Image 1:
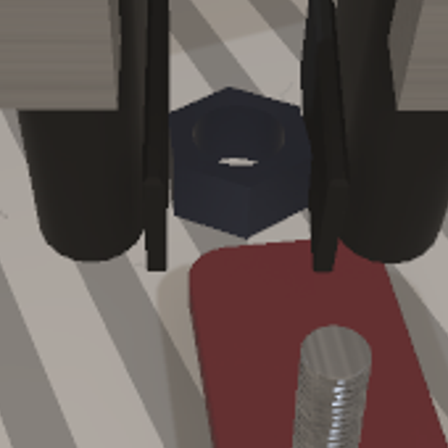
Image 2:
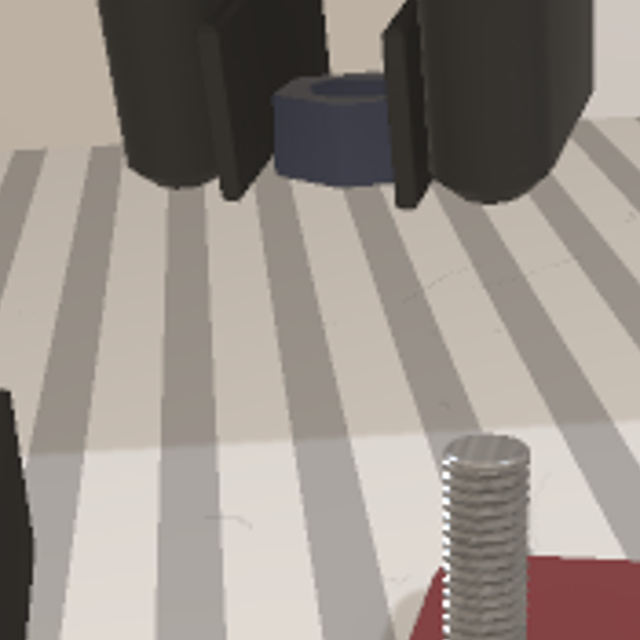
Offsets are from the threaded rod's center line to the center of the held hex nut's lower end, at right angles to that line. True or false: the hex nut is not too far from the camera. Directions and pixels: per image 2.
False
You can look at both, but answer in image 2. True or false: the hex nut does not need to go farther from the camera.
True
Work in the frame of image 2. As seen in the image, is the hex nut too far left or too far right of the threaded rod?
Too far left
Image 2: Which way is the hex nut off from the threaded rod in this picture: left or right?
left
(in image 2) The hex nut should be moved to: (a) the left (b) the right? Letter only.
b
